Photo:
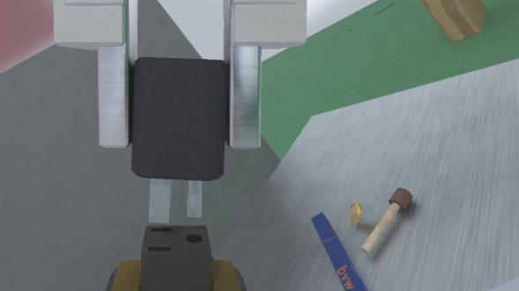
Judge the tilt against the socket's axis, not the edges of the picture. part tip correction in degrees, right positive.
2
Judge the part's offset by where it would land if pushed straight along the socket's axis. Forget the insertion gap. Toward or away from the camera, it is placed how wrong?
Too far away from the camera
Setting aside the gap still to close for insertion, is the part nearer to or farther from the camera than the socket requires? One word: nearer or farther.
farther
